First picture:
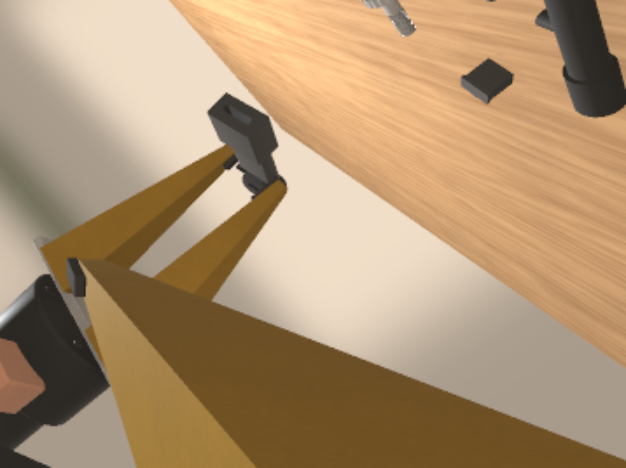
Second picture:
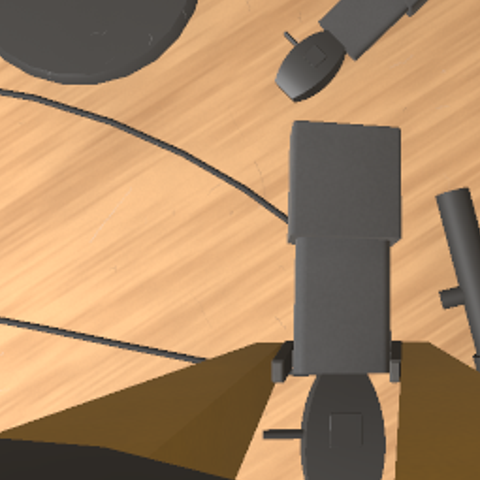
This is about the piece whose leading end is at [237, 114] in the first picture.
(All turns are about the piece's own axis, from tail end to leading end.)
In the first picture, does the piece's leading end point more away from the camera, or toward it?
toward
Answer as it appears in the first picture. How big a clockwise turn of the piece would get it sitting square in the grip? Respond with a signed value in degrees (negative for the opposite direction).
14
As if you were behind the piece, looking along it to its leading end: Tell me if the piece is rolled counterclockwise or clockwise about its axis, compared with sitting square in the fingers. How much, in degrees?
14 deg clockwise
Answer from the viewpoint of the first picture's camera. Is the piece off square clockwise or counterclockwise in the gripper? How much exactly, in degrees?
14 deg counterclockwise
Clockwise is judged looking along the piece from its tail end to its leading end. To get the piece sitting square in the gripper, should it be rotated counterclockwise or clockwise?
counterclockwise
